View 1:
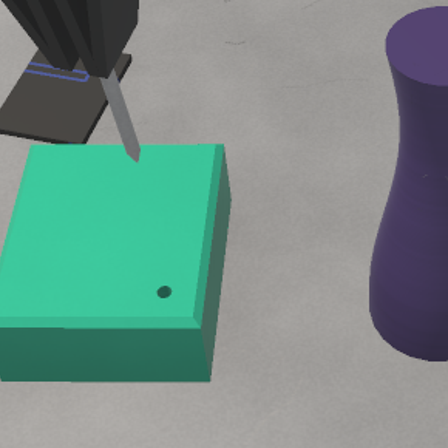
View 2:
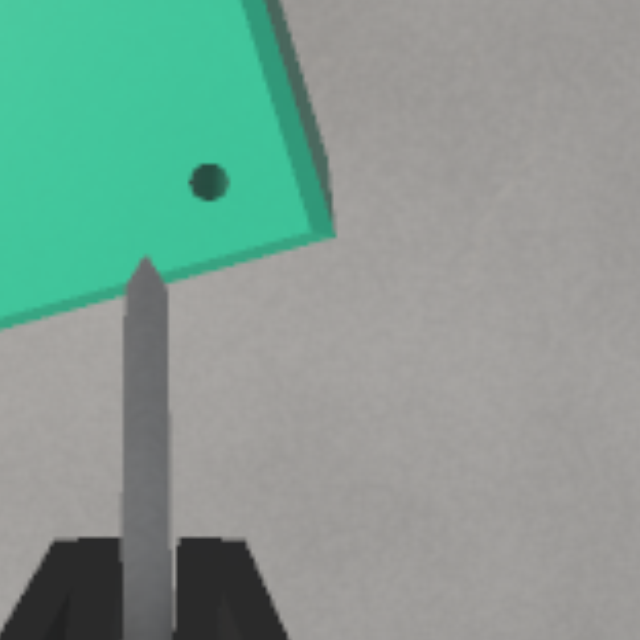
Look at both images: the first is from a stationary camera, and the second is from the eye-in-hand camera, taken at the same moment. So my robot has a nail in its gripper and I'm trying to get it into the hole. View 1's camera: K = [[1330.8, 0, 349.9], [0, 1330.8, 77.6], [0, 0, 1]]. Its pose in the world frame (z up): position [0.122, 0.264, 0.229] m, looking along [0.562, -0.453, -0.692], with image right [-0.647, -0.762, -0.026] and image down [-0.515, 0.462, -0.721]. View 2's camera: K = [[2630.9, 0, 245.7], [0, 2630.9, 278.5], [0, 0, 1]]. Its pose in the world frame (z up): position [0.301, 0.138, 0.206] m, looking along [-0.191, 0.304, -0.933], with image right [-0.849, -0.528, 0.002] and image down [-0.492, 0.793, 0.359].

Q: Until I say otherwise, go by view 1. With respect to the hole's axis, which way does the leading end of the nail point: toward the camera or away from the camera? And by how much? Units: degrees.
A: Away, 10°
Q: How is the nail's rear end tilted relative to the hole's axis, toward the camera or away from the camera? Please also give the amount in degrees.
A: Toward, 10°
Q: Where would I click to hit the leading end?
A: (137,161)
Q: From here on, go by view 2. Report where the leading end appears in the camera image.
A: (145,258)
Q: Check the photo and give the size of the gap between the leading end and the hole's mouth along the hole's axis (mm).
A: 30.6 mm
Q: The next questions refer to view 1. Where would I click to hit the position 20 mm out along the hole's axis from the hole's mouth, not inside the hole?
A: (151,225)
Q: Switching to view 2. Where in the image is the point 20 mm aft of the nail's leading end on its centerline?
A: (146,441)
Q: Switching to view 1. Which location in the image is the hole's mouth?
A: (164,292)
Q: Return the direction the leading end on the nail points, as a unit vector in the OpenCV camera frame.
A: [0.05, 0.58, 0.81]
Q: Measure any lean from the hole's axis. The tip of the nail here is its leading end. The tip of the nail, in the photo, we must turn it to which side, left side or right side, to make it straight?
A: left
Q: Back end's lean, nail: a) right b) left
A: b
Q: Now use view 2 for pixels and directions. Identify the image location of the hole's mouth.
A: (209,182)
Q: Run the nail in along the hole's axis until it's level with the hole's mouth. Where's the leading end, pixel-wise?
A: (159,112)
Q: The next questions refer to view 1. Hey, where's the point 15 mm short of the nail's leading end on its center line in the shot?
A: (121,116)
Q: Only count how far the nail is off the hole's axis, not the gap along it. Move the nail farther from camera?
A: No
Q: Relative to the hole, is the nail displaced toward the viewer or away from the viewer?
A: Away from the viewer
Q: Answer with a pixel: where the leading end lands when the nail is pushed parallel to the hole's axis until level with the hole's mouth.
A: (158,266)
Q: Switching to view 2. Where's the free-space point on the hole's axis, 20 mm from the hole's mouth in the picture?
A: (206,278)
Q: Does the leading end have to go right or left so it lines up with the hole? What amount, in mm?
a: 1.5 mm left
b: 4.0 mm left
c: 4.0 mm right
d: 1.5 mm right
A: c
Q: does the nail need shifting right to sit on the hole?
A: yes
